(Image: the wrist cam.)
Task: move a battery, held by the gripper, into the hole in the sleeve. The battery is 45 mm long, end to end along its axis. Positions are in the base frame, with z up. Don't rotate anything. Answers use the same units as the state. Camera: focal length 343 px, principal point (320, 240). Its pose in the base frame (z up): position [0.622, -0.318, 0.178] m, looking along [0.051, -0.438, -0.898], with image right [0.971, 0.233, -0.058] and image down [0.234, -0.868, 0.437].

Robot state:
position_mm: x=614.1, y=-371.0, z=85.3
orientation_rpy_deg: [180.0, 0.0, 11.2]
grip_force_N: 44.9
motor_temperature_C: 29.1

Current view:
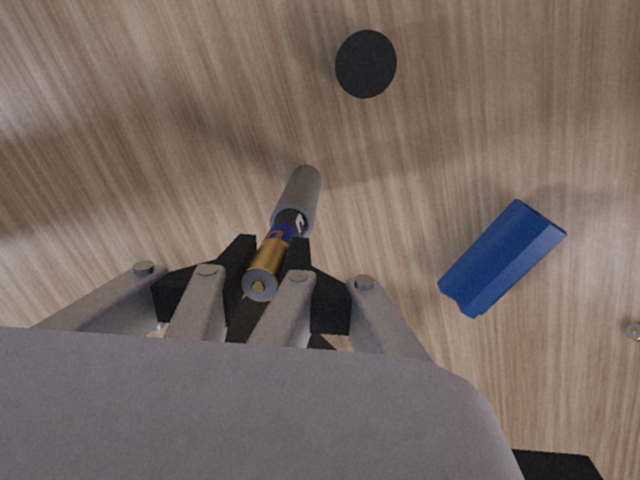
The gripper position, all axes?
x=614.1, y=-371.0, z=85.3
